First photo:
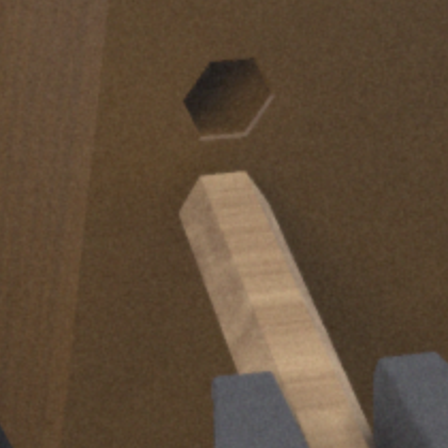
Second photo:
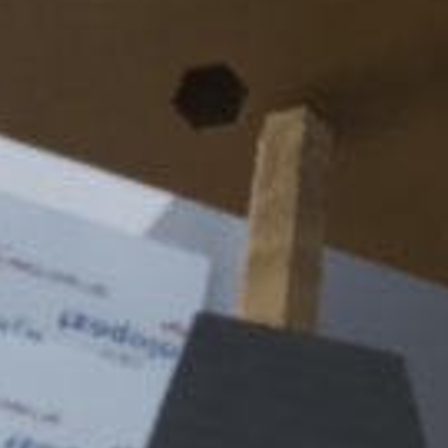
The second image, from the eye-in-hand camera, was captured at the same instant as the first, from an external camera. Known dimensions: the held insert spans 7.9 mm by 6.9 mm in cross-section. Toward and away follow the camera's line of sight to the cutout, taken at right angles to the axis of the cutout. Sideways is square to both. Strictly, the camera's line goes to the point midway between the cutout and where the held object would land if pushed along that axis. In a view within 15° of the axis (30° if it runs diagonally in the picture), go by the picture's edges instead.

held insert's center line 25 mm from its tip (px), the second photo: [277, 302]
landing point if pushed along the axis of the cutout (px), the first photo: [214, 196]
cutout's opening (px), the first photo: [228, 99]
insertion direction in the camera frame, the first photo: [-0.30, -0.37, 0.88]
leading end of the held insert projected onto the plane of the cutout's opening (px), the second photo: [295, 127]
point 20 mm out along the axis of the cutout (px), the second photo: [205, 189]
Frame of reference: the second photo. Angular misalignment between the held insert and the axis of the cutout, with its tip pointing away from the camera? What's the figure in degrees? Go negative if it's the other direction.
-10
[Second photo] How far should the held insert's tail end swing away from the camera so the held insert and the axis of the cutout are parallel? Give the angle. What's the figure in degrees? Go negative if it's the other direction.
-10
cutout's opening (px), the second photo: [211, 97]
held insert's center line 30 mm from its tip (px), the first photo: [304, 404]
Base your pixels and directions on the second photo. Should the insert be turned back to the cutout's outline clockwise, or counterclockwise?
clockwise
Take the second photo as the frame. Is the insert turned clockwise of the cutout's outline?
No.
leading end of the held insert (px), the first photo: [222, 206]
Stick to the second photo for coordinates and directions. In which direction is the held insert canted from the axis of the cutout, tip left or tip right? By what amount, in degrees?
right, 5°
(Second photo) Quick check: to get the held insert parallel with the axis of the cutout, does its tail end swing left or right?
right
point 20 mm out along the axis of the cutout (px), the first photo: [329, 216]
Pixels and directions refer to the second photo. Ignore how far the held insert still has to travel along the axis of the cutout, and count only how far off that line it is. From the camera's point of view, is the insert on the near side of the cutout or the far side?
The far side.
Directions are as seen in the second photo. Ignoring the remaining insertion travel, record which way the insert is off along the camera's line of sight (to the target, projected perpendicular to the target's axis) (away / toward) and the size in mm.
Away, 3.6 mm
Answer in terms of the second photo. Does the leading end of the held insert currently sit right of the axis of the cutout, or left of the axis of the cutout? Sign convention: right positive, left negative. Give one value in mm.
8.8
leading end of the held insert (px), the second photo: [296, 135]
